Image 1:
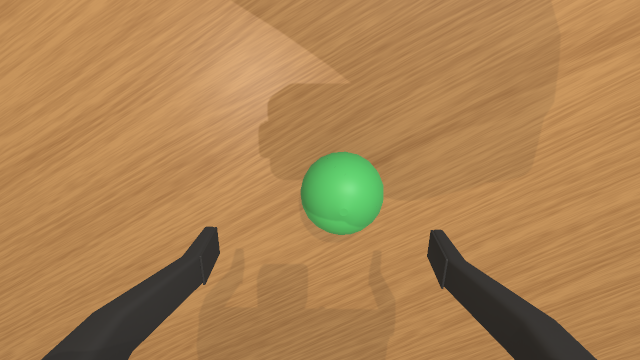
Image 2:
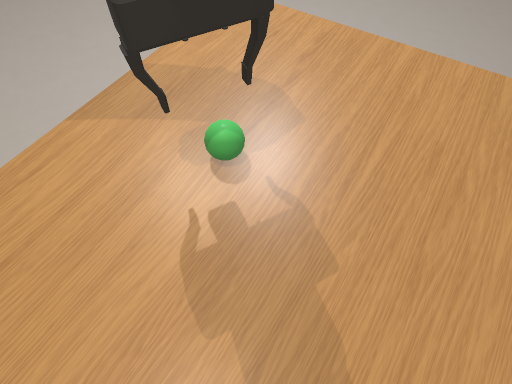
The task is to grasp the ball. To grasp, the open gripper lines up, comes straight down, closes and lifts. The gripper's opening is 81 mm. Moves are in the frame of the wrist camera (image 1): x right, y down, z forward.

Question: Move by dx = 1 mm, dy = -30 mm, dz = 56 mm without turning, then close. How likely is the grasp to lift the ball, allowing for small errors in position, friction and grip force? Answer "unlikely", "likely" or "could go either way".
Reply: could go either way
